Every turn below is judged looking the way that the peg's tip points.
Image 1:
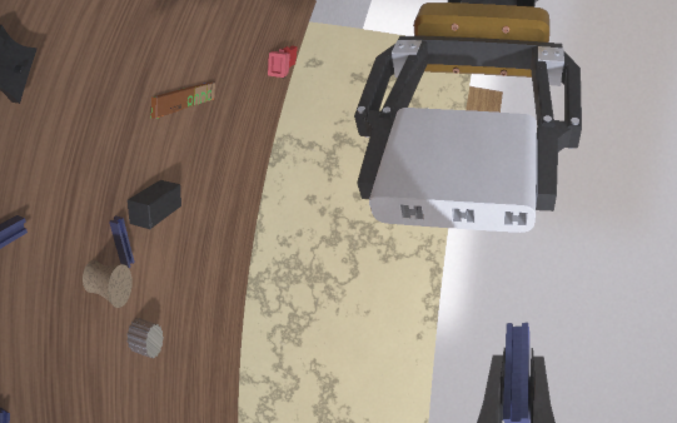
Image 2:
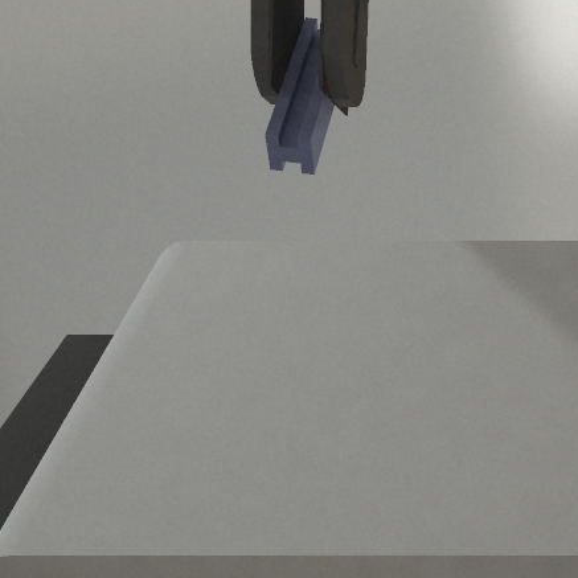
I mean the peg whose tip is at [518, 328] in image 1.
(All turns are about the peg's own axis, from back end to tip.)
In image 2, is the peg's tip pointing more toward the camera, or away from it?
toward
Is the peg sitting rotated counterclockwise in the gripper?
yes
